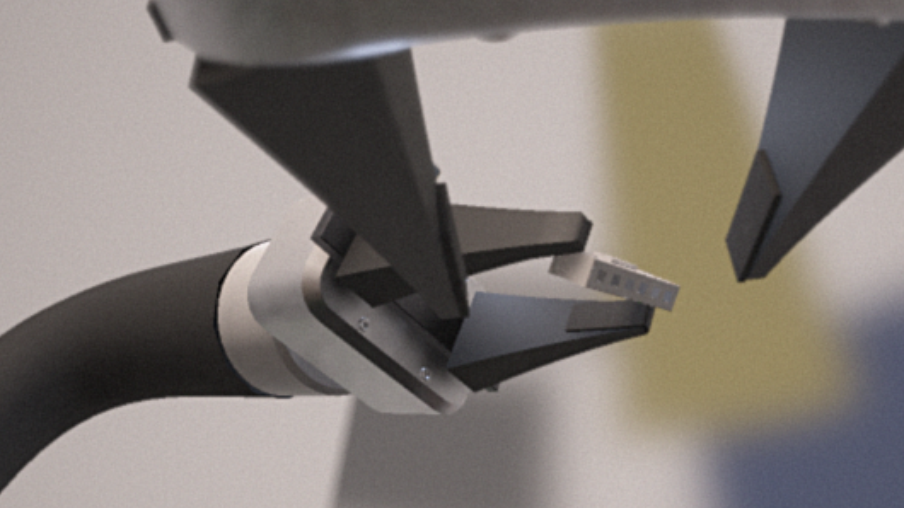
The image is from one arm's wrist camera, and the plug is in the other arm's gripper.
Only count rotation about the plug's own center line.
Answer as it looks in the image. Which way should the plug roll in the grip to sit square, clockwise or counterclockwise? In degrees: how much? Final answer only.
clockwise, 25 deg
